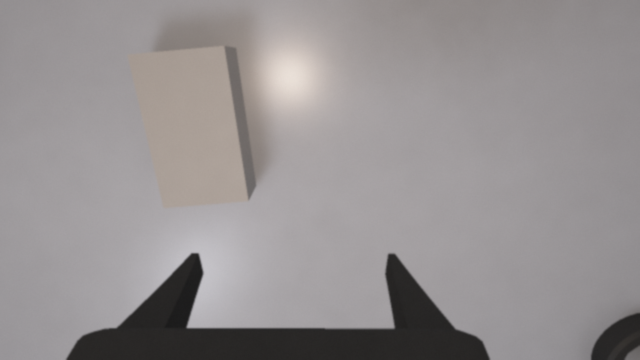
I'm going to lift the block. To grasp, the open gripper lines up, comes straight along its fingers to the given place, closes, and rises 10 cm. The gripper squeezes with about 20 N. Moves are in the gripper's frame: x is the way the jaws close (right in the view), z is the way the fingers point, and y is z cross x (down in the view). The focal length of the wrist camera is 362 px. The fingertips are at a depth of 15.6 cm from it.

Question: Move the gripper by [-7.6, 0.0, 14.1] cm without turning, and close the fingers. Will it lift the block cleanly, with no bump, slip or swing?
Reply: Yes

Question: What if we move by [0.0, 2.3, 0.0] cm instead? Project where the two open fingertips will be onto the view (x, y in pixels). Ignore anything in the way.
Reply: [209, 298] and [381, 298]

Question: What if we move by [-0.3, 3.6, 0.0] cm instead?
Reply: [207, 316] and [372, 316]

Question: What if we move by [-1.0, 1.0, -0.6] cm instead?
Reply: [178, 290] and [363, 290]

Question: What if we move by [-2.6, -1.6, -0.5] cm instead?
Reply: [124, 243] and [326, 244]
